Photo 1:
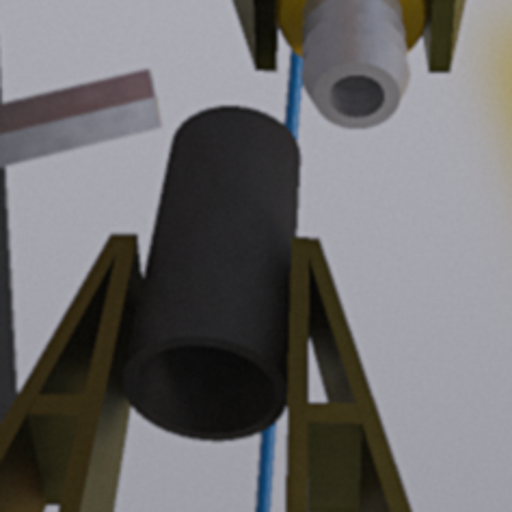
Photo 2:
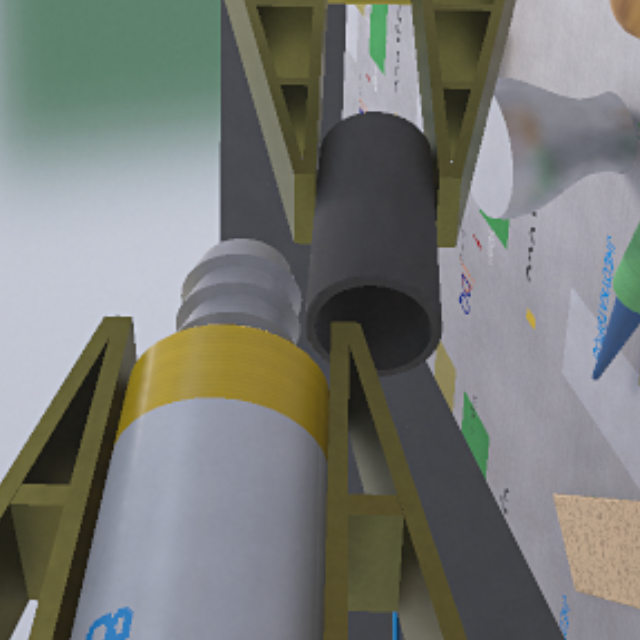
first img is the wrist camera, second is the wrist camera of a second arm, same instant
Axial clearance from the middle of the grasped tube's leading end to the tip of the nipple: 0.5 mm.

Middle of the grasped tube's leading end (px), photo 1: [235, 153]
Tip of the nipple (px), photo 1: [356, 96]
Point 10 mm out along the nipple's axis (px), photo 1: [360, 153]
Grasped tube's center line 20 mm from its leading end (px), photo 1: [219, 281]
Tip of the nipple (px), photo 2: [244, 273]
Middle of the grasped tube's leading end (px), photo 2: [373, 329]
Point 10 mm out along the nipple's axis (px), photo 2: [251, 214]
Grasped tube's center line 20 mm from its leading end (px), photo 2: [374, 217]
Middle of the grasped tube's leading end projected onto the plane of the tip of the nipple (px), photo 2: [373, 332]
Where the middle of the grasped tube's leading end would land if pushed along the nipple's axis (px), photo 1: [236, 150]
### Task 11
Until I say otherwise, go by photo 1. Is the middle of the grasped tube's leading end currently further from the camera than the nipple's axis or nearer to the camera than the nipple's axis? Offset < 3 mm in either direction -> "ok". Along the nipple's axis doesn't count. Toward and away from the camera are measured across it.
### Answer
Further
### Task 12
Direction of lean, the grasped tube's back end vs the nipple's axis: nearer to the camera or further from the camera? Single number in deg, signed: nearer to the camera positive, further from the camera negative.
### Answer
-1.1
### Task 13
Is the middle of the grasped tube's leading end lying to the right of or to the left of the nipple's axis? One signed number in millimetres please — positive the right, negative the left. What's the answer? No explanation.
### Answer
-16
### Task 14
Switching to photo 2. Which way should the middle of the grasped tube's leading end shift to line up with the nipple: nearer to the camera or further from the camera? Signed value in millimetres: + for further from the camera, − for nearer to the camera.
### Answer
-9
